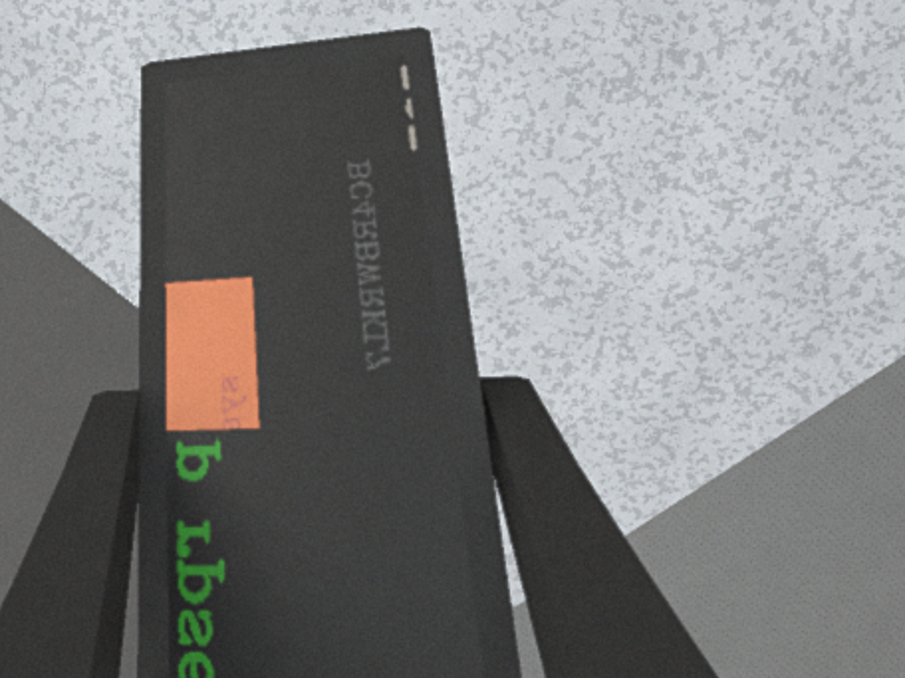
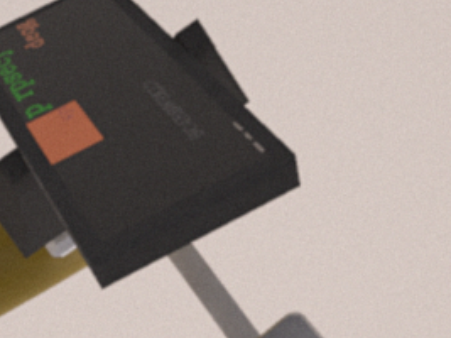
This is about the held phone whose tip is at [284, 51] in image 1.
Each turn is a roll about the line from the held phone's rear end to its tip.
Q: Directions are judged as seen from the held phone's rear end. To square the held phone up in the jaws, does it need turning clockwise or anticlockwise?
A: clockwise

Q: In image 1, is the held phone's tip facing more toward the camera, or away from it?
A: away

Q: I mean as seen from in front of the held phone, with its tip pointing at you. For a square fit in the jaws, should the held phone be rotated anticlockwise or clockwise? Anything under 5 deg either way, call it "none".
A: anticlockwise
